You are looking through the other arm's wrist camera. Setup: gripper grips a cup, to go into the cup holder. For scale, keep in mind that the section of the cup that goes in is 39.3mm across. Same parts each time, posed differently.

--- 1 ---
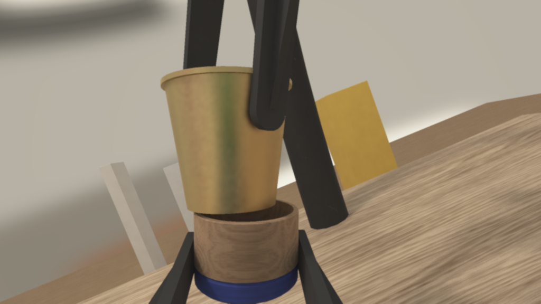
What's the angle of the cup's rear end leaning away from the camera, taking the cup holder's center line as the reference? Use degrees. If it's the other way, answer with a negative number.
3.2
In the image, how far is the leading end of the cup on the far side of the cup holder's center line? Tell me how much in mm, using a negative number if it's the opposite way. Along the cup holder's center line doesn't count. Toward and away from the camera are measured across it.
1.7
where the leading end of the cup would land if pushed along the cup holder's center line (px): [232, 207]
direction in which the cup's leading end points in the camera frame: [0.03, 1.00, 0.01]

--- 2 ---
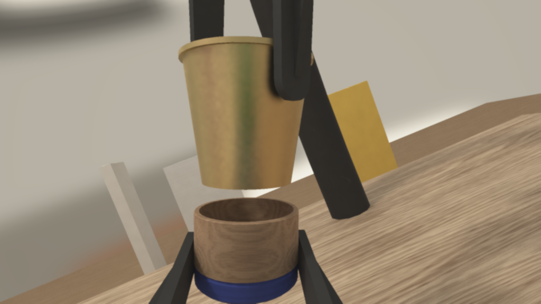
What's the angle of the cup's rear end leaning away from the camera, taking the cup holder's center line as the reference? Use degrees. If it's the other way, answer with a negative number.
0.0
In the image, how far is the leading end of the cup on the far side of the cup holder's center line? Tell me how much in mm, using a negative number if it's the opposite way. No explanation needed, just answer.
0.0
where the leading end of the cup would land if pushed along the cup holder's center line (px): [247, 208]
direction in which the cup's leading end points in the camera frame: [-0.01, 1.00, 0.06]

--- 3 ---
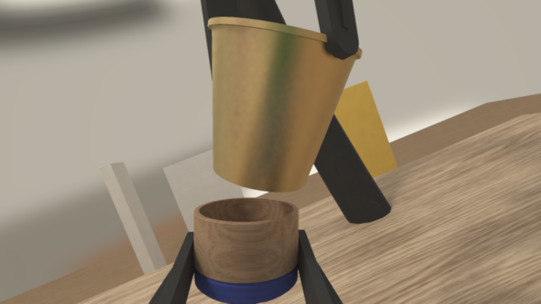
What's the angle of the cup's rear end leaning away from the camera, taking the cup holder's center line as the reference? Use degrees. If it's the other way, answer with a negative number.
-11.9
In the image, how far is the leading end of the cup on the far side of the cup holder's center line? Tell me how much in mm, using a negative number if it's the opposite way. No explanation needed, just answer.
-7.0
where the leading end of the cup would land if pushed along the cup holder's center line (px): [259, 212]
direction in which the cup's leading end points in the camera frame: [-0.19, 0.95, 0.25]

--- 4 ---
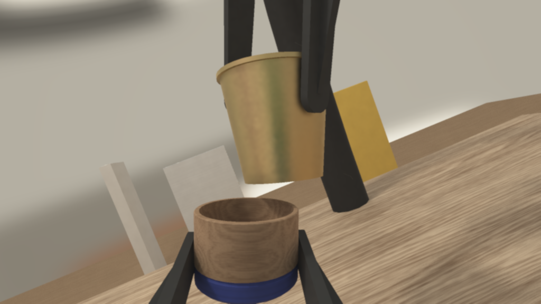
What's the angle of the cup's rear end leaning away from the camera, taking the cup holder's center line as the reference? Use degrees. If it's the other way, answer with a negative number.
4.2
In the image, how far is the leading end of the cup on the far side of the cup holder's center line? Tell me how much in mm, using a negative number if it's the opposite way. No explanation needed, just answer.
16.4
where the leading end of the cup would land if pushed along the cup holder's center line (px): [283, 200]
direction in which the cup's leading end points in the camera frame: [0.10, 0.99, -0.01]

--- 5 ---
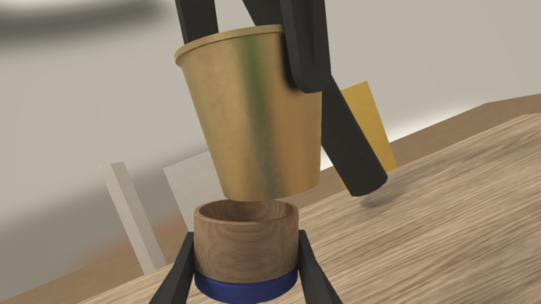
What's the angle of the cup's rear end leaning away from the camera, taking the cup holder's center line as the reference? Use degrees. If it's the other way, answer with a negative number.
-3.8
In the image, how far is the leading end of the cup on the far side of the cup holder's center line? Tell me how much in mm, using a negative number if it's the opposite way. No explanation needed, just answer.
-11.4
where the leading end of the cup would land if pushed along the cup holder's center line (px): [271, 214]
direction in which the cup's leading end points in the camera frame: [0.15, 0.98, 0.13]

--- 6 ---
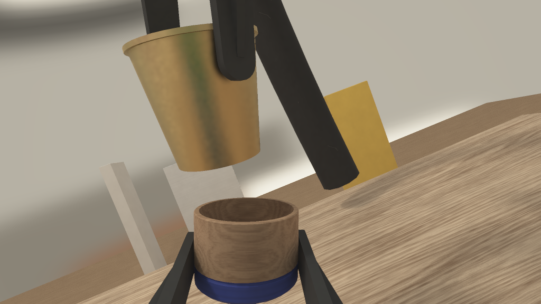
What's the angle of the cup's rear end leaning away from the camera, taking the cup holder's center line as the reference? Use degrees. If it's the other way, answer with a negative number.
-9.3
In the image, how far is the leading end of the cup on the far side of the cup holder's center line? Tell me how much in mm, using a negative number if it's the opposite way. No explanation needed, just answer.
12.6
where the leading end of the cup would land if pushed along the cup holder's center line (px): [220, 202]
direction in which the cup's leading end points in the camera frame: [0.18, 0.95, 0.24]

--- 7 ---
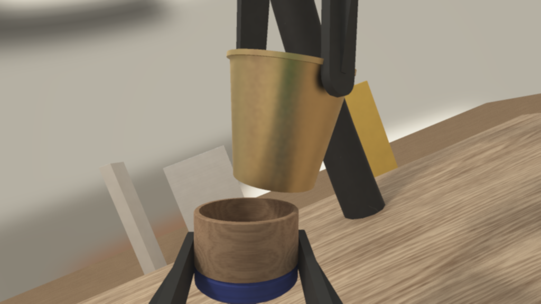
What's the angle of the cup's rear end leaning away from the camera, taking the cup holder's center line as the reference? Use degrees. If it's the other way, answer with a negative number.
-8.3
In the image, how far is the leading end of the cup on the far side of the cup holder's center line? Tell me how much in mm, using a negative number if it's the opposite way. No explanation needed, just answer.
9.9
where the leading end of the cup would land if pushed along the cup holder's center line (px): [273, 202]
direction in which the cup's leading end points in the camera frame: [-0.14, 0.97, 0.19]

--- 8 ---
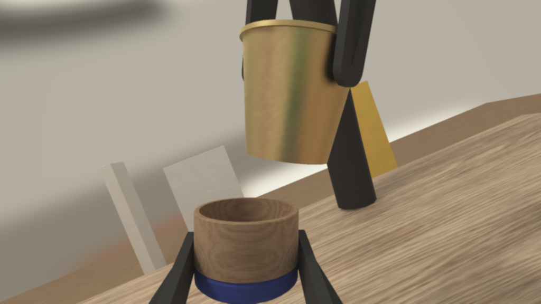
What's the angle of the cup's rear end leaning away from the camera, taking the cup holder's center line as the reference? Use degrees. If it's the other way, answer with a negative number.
-3.4
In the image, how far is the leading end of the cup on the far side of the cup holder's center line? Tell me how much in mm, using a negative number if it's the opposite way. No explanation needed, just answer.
11.3
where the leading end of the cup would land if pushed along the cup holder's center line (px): [285, 202]
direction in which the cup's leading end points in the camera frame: [-0.12, 0.99, 0.11]
